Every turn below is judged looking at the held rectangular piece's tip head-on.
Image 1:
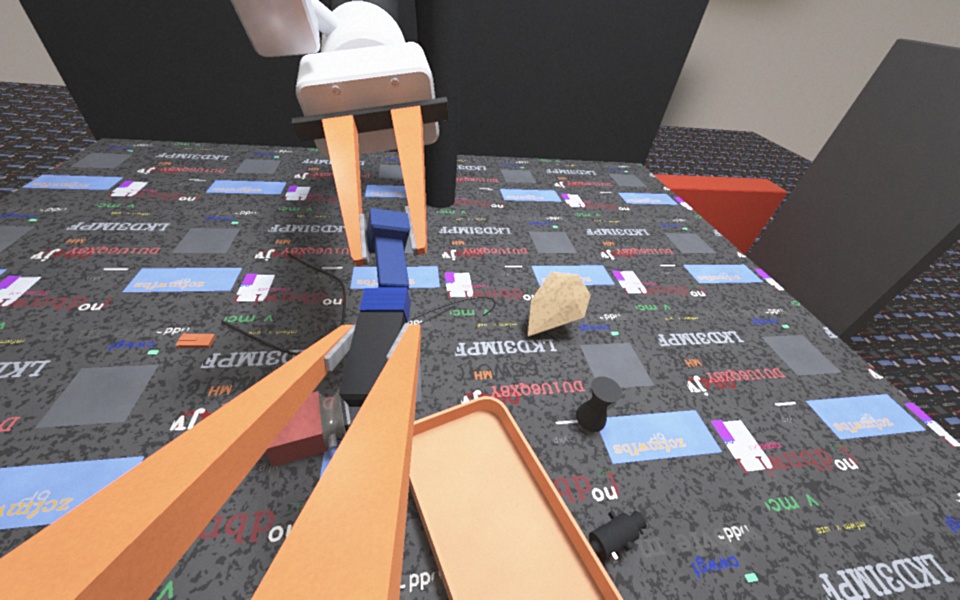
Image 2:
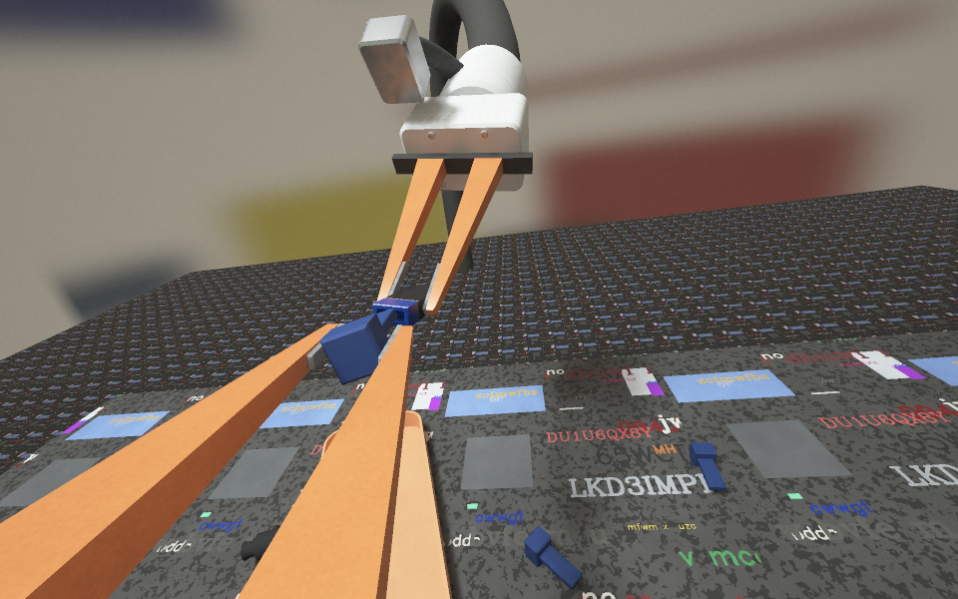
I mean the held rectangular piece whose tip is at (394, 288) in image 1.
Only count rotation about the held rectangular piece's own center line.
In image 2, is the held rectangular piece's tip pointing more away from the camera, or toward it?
Away
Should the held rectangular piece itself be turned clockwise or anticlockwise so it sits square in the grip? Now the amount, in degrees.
Anticlockwise, 22 degrees
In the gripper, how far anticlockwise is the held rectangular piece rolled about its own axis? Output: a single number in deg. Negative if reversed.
-22
